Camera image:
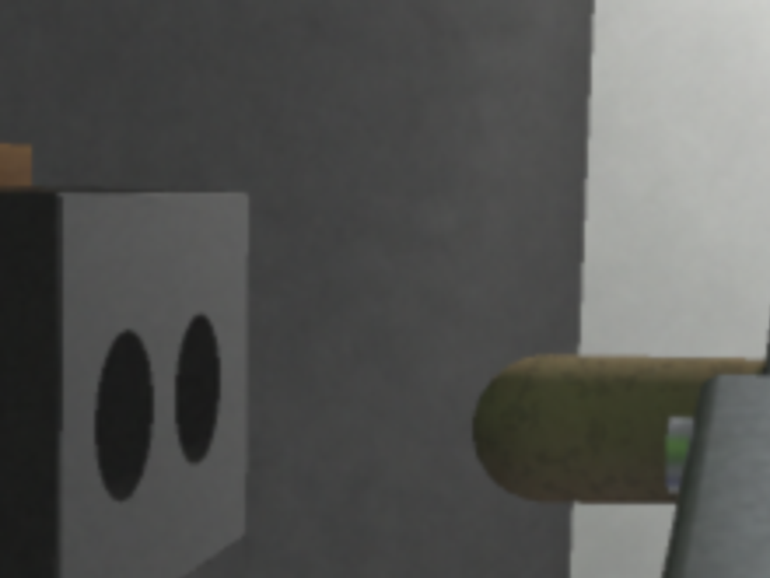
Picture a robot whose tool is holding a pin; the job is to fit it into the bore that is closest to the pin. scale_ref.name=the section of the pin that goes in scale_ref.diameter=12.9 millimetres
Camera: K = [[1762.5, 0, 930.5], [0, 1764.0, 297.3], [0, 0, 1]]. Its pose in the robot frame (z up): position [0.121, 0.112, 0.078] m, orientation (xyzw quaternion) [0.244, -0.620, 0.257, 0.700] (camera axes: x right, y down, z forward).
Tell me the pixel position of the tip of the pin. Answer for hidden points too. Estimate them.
(475, 427)

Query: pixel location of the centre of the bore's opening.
(125, 415)

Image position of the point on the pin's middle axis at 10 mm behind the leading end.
(590, 429)

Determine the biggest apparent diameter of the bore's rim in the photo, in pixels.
172

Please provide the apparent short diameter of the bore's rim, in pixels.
58

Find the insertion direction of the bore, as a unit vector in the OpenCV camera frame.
[-0.99, -0.02, -0.11]

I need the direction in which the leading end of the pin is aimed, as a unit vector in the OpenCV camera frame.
[-1.00, -0.02, -0.02]

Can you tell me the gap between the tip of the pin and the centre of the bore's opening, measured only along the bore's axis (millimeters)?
29.4

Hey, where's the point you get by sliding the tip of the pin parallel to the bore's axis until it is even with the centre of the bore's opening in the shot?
(122, 421)

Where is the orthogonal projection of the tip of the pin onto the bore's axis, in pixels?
(476, 421)

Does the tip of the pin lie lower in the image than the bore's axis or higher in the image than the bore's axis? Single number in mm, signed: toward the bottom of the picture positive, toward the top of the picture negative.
0.5

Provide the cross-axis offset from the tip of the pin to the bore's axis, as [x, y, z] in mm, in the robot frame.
[-0.3, -0.9, 0.0]

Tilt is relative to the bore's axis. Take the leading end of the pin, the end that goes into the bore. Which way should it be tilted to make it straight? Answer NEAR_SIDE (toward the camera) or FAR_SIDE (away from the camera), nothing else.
NEAR_SIDE

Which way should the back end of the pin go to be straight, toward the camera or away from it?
Away from the camera, by 5°.

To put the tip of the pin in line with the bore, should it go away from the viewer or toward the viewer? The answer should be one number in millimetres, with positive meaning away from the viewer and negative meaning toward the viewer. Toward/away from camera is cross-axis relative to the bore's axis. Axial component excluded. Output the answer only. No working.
0.8

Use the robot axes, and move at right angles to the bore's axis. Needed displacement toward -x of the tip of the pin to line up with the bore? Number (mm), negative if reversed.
0.3

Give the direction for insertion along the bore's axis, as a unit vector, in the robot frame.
[0.00, 0.00, -1.00]
